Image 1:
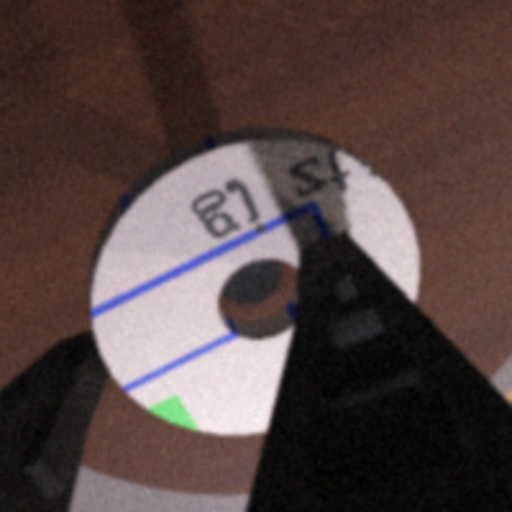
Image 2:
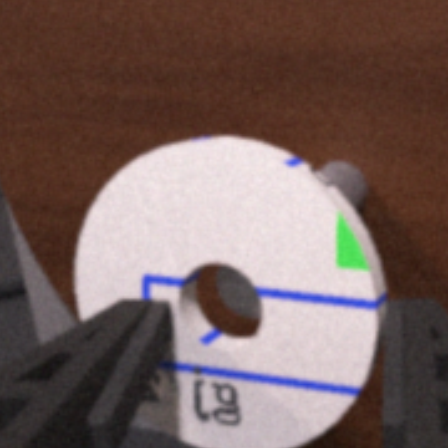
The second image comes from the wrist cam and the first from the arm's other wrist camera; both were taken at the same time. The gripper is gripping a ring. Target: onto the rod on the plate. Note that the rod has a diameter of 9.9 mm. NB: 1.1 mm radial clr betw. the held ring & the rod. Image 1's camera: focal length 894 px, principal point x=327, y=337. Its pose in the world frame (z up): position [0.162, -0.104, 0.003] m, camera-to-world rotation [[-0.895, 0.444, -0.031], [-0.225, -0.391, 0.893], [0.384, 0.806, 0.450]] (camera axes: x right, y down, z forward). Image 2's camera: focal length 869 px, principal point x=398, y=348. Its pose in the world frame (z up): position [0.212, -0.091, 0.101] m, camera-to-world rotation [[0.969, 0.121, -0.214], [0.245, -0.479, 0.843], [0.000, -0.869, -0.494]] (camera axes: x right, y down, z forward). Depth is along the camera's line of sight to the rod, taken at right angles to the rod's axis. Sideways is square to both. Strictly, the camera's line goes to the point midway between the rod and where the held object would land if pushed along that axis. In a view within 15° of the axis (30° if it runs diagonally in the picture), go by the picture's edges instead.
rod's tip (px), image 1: x=248, y=271
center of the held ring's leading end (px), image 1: x=254, y=282
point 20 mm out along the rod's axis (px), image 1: x=272, y=326
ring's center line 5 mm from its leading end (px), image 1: x=263, y=300
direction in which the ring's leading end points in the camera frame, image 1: [-0.30, -0.52, 0.80]
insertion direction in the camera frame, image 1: [-0.23, -0.39, 0.89]
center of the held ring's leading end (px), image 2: x=235, y=297
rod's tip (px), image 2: x=248, y=287
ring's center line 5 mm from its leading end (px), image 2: x=220, y=307
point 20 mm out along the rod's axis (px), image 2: x=185, y=355
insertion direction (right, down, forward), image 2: [0.25, -0.48, 0.84]
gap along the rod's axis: 4 mm
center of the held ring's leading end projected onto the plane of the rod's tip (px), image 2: x=247, y=285
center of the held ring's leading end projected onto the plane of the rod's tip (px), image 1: x=250, y=272

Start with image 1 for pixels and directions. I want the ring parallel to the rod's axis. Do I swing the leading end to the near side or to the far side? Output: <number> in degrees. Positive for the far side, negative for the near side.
10

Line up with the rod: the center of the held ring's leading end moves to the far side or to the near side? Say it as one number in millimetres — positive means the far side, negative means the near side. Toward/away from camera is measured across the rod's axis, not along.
0

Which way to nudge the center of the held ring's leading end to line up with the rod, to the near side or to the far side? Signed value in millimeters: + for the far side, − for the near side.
0

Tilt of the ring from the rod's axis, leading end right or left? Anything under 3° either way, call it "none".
none

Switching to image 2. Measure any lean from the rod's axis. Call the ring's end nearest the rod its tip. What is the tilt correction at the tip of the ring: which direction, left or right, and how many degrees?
Left, 7°

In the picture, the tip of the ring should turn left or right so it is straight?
left
